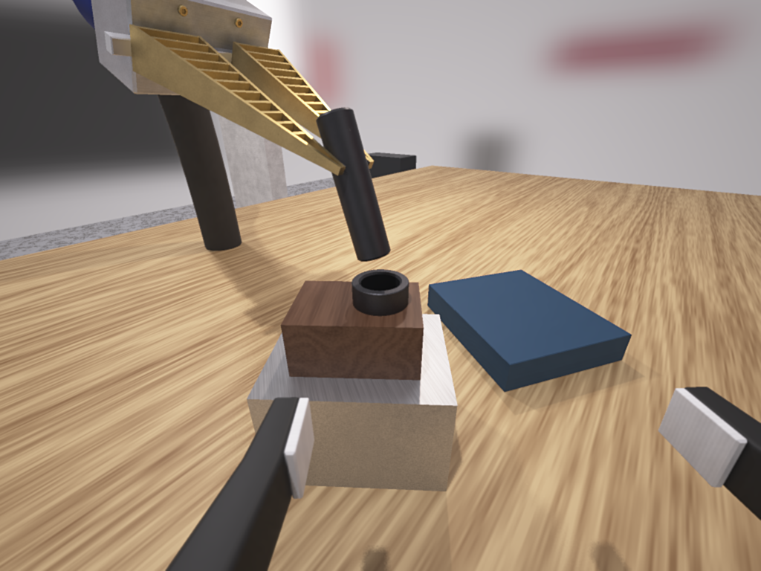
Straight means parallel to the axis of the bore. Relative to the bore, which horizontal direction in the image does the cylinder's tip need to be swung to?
Left

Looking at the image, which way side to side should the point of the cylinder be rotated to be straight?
Left

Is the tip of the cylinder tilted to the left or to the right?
The tip is tilted to the right.

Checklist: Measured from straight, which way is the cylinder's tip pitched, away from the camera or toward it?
The tip is pitched 10° toward the camera.

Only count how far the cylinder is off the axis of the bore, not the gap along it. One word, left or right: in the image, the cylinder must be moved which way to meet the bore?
right

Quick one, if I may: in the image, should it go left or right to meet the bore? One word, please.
right

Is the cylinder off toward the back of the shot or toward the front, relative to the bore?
Toward the back
